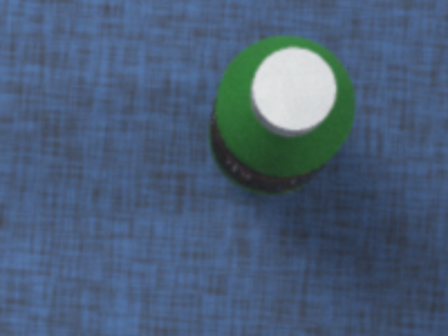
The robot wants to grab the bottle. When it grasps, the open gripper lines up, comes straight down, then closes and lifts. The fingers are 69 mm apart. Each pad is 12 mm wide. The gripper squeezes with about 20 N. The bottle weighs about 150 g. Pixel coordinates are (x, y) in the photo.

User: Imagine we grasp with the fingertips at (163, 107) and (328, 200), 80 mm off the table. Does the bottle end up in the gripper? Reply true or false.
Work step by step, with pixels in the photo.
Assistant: Way in: clear.
The fingers overlap it by 29 mm from their tips.
They meet a corner or a slope.
That's too steep for friction to hold.
Answer: false
